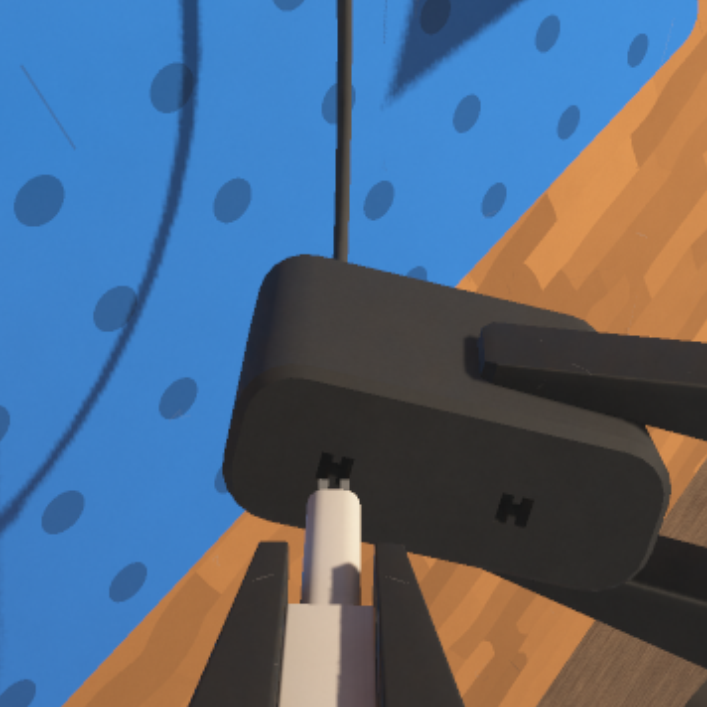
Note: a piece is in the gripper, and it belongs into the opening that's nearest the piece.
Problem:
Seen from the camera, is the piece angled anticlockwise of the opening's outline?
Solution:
Yes
